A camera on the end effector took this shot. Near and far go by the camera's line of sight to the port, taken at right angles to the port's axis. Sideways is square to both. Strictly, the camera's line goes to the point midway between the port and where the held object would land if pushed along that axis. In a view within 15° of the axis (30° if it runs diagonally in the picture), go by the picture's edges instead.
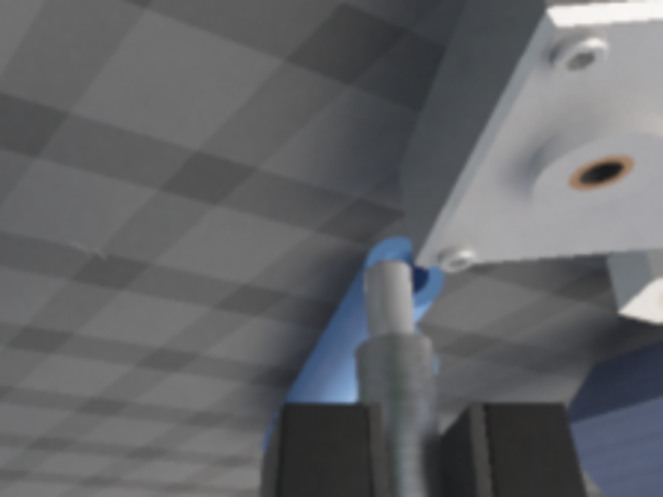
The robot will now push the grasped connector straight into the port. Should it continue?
No. Tilt the grasped connector's rear end 4.0 degrees right and 2.6 degrees away from the camera, pivoting on its tip. Move the grasped connector 28.0 mm right and 27.2 mm away from the camera. Then push it straight in.
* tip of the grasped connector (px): [386, 266]
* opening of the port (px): [601, 173]
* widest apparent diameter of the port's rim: 47 px
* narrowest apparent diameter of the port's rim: 20 px
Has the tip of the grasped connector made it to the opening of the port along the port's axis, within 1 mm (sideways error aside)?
no
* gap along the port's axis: 18.7 mm
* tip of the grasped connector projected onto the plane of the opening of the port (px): [363, 136]
